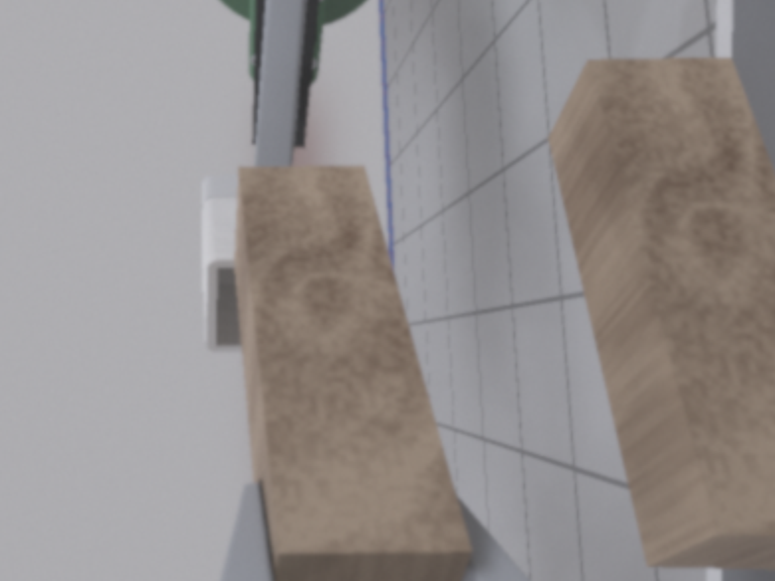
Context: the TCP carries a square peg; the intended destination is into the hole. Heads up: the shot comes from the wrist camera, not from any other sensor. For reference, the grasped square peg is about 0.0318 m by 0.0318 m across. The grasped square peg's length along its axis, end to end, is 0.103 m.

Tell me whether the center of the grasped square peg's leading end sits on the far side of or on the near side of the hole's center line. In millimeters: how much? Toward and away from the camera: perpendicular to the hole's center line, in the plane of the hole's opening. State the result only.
34.8 mm to the near side

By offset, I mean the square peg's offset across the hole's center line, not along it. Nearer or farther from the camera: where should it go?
farther

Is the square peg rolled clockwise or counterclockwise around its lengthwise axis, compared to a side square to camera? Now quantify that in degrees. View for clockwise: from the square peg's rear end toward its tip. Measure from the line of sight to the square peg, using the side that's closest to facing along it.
12° clockwise

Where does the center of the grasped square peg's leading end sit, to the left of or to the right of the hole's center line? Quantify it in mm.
9.9 mm right

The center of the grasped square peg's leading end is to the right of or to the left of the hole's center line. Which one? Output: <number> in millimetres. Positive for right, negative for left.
9.9

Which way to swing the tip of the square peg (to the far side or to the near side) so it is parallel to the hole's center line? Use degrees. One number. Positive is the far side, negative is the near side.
0

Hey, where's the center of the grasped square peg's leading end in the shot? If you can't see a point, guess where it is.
[296, 214]

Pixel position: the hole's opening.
[273, 307]

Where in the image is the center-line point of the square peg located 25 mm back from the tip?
[308, 281]

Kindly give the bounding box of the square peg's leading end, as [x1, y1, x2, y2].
[234, 165, 364, 258]

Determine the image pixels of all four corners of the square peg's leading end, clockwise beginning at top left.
[238, 166], [364, 165], [350, 257], [234, 258]

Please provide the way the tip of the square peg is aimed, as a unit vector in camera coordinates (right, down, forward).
[-0.01, -0.62, 0.79]

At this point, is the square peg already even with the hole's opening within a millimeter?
yes

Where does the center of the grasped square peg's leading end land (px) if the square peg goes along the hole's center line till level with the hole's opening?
[296, 212]
